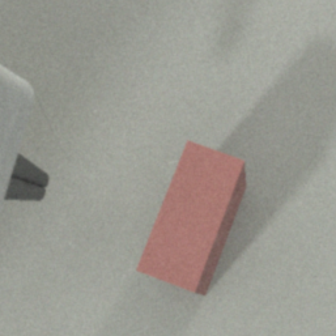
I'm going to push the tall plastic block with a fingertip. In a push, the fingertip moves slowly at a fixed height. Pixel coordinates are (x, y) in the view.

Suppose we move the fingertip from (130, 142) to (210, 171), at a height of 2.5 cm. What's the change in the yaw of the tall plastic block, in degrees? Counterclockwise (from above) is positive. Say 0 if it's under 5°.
-18
